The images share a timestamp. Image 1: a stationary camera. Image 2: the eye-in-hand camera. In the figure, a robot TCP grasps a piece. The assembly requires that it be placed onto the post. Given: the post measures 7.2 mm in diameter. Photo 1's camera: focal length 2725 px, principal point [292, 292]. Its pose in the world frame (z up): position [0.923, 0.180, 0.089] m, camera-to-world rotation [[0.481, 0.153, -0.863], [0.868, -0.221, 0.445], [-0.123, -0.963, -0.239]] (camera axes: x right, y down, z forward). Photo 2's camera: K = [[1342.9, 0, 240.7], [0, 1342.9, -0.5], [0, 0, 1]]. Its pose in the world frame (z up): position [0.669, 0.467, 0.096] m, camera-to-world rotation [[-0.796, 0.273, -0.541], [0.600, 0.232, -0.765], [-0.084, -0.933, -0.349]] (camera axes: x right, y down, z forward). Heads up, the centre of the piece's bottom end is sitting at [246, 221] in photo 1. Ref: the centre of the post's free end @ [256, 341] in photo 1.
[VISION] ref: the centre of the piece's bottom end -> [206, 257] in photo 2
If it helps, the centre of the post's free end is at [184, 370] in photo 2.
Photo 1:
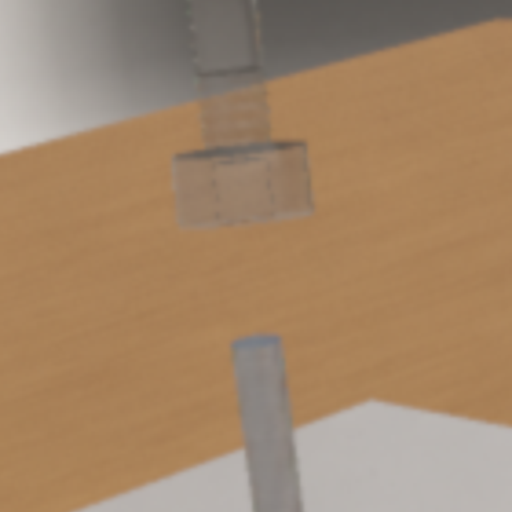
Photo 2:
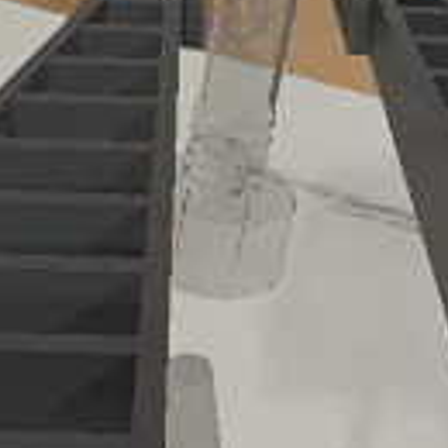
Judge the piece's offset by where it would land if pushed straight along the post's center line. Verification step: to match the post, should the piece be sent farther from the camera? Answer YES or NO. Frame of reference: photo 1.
NO
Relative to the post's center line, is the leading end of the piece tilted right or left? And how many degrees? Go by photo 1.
1° left
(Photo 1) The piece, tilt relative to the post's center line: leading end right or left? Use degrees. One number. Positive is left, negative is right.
1
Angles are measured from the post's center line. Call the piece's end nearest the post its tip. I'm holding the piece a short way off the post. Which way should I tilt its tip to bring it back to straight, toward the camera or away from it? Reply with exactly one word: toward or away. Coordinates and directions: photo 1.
away
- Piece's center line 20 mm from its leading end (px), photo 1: [230, 78]
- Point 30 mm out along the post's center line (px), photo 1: [228, 130]
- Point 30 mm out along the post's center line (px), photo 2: [159, 160]
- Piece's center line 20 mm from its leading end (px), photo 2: [235, 110]
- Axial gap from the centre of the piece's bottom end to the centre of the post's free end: 16.2 mm
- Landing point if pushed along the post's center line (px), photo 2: [217, 368]
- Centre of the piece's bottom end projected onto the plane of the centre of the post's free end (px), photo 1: [261, 333]
